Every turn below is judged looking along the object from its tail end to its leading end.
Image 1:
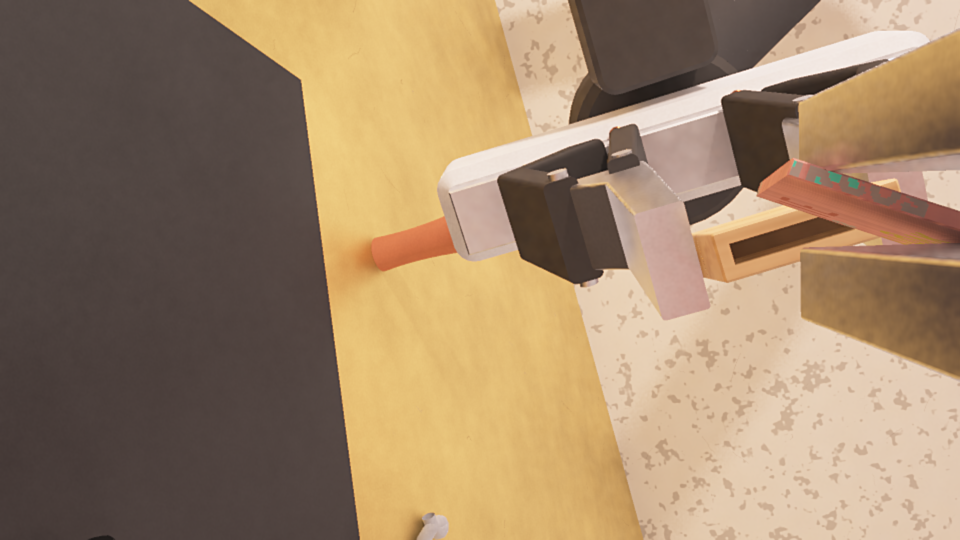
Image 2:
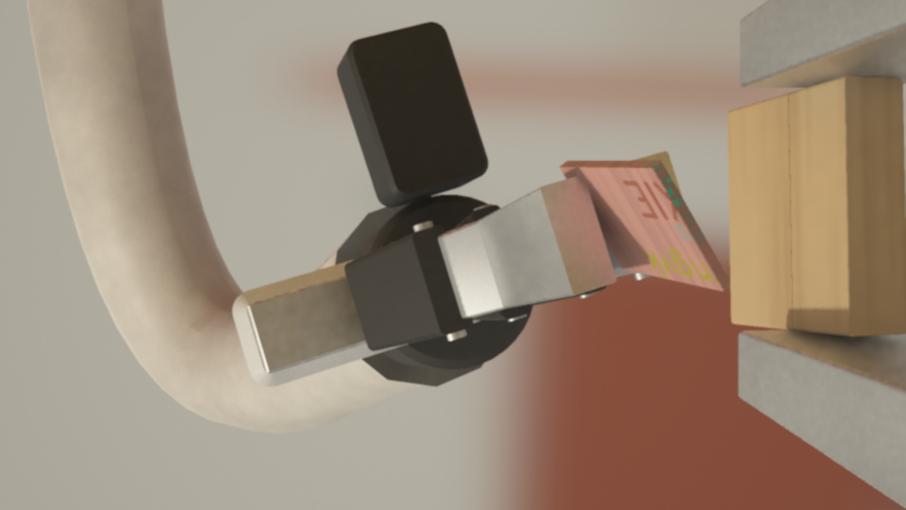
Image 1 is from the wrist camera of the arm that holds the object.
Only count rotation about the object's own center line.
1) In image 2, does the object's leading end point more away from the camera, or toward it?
toward

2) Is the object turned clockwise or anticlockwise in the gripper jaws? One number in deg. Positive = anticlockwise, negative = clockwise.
-20

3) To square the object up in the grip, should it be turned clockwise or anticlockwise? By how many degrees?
anticlockwise, 20°

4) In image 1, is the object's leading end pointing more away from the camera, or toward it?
away
